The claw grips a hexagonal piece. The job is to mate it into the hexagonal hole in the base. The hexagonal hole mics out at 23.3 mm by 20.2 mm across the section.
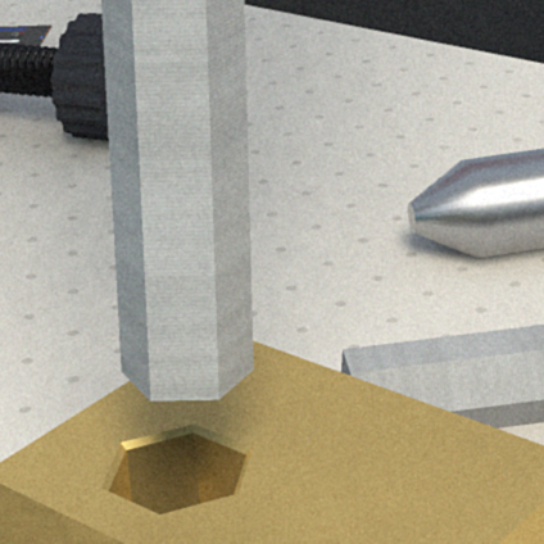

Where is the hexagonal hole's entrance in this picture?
(177, 467)

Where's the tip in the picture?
(187, 370)

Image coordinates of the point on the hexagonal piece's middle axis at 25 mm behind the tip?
(181, 223)

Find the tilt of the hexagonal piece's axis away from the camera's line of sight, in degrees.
60

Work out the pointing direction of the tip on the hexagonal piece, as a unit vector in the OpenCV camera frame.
[0.02, 0.94, 0.33]

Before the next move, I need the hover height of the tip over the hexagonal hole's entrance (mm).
20.0

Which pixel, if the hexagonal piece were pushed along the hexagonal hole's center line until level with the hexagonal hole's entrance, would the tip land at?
(197, 481)

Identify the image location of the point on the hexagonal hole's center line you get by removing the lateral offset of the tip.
(167, 358)

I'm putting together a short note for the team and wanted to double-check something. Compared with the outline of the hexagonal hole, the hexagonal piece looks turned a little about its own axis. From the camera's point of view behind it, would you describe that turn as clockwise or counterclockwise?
Clockwise

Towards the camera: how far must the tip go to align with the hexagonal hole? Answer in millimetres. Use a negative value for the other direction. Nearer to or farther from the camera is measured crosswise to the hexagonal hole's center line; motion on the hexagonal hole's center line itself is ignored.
-4.5

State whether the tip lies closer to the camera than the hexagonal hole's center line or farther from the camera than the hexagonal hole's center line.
closer

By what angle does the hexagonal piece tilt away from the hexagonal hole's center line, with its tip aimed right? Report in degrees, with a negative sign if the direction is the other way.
-3

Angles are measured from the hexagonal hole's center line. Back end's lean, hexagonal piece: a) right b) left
a
